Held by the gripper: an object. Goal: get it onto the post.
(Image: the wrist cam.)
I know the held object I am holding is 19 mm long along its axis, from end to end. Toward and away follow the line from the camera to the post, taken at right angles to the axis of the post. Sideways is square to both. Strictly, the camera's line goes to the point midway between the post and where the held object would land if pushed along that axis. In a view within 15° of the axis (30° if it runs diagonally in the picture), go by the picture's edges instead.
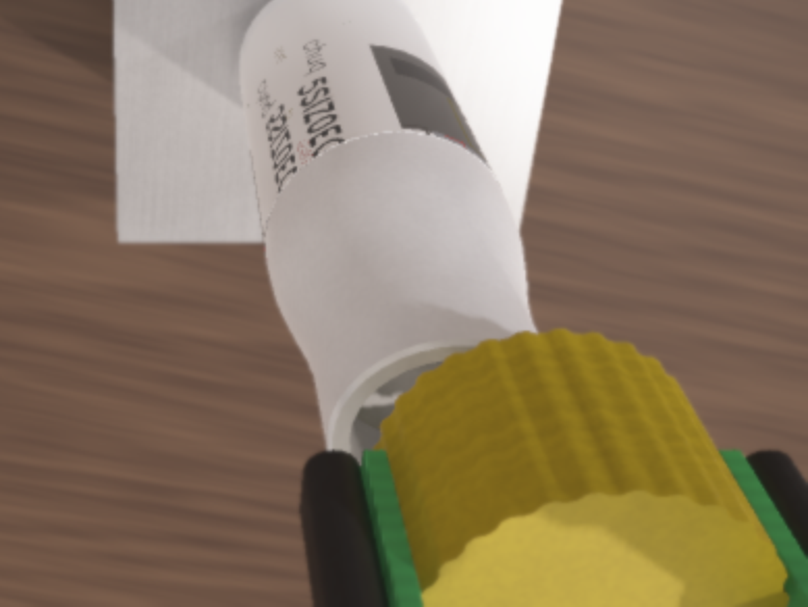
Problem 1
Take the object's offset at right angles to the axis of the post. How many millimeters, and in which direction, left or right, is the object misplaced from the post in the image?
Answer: 7.1 mm, right
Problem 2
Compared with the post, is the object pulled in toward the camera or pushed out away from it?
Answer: Pulled in
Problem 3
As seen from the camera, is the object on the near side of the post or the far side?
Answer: near
